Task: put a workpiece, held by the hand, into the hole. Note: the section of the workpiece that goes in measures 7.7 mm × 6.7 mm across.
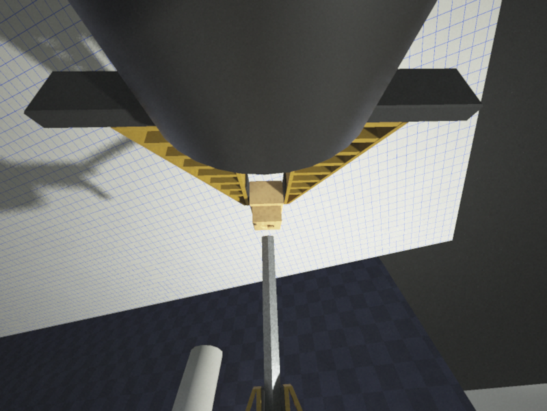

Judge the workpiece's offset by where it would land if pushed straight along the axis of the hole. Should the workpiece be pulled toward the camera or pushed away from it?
pushed
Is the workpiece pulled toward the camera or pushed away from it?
pulled
